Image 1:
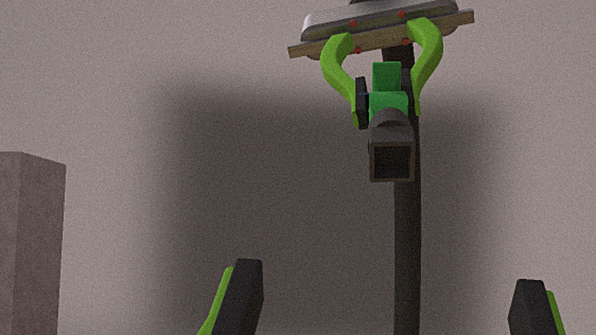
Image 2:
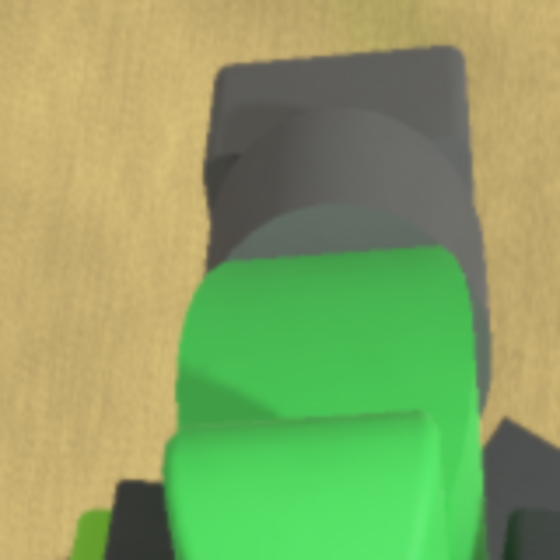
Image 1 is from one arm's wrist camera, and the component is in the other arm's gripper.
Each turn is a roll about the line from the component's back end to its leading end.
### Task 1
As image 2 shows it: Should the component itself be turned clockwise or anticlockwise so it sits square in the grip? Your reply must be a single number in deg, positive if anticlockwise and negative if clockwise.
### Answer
-10
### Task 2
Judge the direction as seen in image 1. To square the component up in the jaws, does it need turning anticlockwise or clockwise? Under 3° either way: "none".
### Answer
anticlockwise
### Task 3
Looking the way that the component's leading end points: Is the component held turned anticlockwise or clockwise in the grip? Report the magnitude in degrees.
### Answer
10° anticlockwise
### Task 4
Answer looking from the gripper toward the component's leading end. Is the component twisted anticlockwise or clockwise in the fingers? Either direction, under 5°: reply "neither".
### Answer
anticlockwise
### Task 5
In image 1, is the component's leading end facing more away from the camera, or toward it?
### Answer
toward
